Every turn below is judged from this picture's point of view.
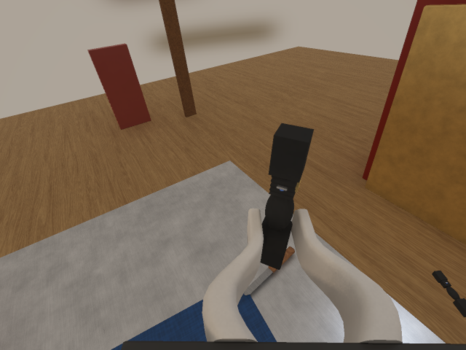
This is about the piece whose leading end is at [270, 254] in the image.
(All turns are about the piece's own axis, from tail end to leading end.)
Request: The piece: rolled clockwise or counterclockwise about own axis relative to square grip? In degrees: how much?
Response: Clockwise, 24°
